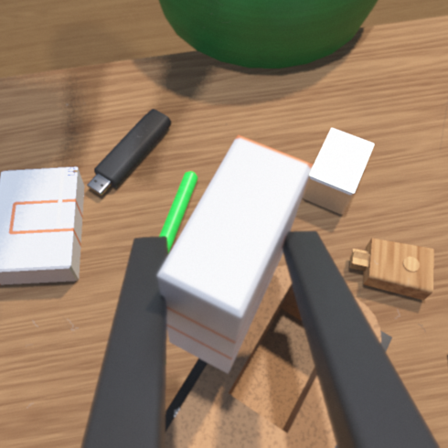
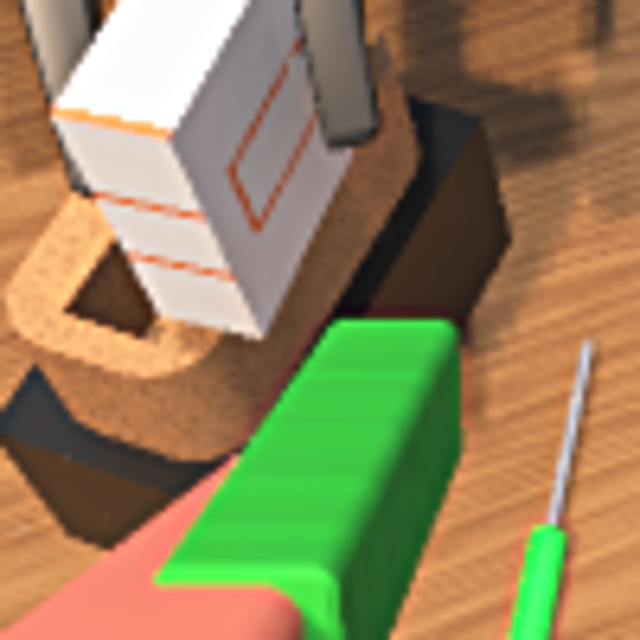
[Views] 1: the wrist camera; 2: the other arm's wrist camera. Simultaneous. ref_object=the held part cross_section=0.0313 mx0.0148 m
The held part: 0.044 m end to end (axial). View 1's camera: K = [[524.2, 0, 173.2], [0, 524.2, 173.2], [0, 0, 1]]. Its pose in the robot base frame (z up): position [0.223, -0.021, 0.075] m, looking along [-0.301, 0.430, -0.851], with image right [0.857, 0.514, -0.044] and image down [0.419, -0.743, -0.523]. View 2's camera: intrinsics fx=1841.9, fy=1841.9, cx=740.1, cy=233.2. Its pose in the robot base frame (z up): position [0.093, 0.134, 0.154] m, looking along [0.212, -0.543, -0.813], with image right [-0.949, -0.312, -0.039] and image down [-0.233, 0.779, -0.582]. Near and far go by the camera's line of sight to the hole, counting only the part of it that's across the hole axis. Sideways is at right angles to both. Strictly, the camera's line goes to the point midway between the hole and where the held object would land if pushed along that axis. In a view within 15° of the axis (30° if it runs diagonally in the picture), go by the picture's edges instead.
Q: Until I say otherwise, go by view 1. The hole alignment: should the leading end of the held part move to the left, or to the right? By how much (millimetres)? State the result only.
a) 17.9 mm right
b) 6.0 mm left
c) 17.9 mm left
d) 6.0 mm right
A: a
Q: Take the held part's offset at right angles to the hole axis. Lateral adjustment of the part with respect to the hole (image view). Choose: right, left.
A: Right
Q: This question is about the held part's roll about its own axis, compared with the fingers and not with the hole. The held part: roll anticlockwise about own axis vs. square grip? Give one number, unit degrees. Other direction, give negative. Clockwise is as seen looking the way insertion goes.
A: -29.3
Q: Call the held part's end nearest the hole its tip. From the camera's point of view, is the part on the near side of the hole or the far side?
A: The far side.
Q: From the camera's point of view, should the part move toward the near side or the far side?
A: Toward the near side.
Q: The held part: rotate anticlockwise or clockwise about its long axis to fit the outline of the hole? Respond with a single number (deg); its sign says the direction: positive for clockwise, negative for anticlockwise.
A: 5.7
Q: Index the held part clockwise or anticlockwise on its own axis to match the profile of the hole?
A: Clockwise
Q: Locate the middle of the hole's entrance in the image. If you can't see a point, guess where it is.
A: [289, 353]
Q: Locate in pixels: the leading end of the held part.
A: [227, 298]
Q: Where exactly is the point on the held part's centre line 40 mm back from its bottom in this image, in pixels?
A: [238, 224]
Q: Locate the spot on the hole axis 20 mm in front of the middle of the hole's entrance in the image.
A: [303, 331]
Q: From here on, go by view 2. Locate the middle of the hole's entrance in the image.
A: [168, 239]
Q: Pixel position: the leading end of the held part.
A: [260, 236]
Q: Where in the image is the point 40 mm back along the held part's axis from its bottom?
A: [176, 43]
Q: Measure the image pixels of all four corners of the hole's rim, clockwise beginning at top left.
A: [180, 142], [271, 170], [156, 344], [60, 312]
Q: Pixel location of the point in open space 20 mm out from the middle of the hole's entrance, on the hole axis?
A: [125, 153]
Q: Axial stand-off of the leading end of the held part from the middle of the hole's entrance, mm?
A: 10.0 mm
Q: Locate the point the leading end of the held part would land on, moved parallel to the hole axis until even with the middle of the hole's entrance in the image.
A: [278, 277]
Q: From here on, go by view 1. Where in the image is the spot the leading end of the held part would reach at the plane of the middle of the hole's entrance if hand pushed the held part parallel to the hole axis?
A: [226, 311]
